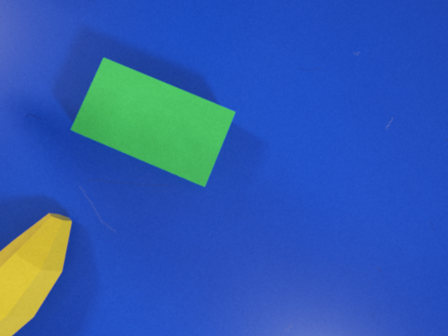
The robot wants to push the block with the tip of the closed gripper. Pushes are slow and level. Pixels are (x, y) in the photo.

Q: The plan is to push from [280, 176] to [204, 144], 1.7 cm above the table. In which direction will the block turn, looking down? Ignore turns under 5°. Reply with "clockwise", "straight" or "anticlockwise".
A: straight
